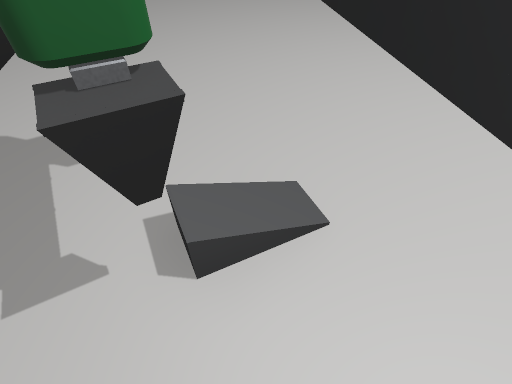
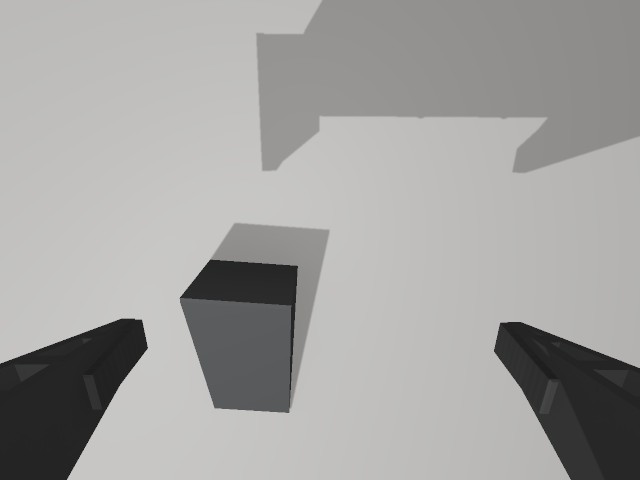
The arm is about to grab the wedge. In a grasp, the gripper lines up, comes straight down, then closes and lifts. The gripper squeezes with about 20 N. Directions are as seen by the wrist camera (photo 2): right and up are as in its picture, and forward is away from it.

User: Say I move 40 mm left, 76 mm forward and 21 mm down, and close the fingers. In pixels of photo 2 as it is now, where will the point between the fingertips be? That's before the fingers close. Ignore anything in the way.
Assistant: (245, 334)

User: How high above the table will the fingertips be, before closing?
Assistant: 18 mm

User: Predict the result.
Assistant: It's held firmly, and lifts cleanly.
